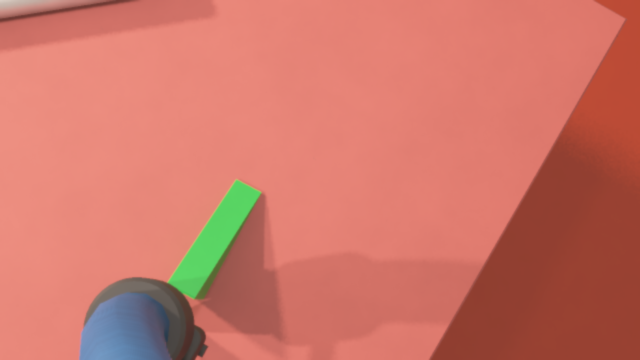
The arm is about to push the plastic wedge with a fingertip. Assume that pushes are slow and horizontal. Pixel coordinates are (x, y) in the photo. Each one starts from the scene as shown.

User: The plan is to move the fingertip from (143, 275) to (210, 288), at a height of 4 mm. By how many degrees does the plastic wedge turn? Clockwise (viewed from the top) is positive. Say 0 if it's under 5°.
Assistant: -44

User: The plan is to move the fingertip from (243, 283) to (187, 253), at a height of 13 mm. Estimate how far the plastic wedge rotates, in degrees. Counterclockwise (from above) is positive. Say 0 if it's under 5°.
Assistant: -32

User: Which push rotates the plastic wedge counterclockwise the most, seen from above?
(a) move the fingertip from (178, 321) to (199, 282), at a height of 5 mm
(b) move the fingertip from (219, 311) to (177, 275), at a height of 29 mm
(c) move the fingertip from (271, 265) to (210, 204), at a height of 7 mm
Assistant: (c)

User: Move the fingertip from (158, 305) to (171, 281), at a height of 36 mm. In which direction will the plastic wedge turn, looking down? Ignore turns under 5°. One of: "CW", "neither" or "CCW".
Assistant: neither

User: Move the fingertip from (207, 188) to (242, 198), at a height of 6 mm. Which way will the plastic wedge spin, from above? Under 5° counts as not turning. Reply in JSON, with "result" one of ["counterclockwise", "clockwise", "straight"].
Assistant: {"result": "clockwise"}

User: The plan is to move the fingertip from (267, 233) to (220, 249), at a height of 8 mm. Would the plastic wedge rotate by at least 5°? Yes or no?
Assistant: Yes

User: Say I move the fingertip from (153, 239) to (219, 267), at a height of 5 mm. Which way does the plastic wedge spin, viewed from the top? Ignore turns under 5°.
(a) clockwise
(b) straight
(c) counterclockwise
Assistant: c

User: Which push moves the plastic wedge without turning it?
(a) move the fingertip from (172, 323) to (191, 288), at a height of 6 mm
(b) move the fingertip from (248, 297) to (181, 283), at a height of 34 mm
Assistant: (a)

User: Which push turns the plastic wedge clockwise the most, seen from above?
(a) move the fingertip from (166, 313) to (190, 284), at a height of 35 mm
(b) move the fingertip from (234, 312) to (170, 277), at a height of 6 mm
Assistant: (b)
